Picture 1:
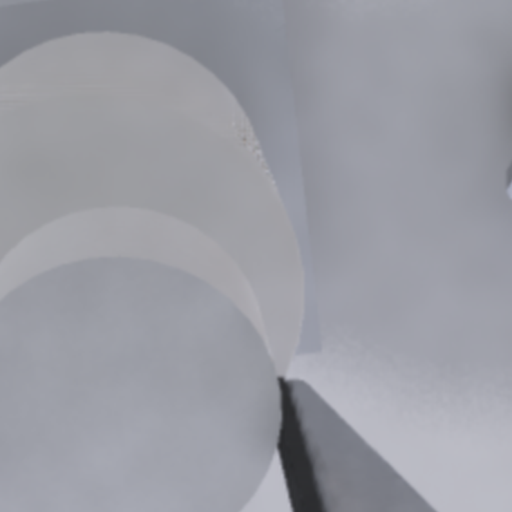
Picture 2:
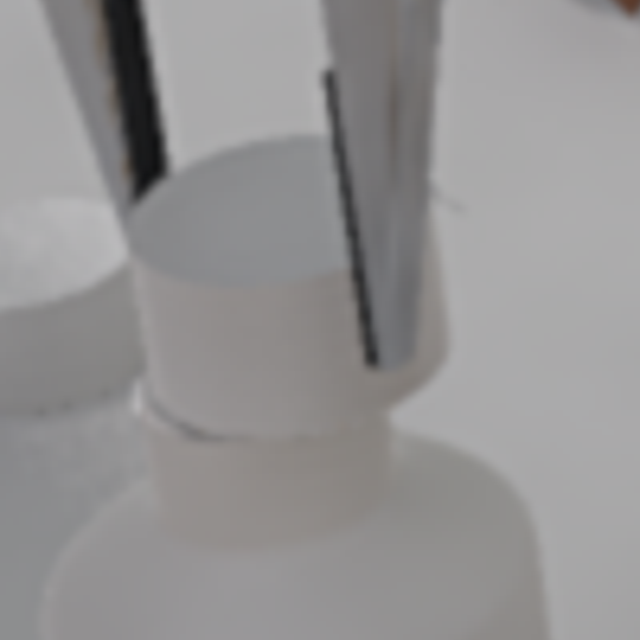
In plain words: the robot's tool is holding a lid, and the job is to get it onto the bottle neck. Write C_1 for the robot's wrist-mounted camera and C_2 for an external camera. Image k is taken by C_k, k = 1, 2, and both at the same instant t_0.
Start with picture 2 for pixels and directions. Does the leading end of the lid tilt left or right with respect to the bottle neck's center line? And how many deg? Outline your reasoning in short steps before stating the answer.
Leading end at (303, 359)
10 mm back along its center line: (290, 274)
If it were straight, that would be at (290, 274)
The difference has a component of 0.0 px right
At about 10.35 px/mm, that's 0.0 / 10.35 = 0.0 mm
Its back end leans asin(0.0 / 10) = 0° that way
Answer: 0 degrees
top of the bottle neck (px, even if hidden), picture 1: (88, 375)
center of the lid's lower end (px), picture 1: (118, 347)
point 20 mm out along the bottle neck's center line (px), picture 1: (81, 457)
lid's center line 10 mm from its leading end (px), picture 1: (116, 383)
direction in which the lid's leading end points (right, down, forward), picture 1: [0.01, -0.29, 0.96]
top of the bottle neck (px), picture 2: (259, 370)
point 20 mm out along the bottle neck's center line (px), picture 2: (231, 198)
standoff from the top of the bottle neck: 0.5 mm
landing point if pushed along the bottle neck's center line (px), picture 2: (304, 364)
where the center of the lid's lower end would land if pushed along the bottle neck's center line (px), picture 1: (118, 345)
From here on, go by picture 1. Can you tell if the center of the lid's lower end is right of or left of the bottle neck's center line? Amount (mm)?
right, 2.8 mm
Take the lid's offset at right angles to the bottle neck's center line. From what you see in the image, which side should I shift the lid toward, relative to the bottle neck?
The left
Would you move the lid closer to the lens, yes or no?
No
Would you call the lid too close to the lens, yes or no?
Yes
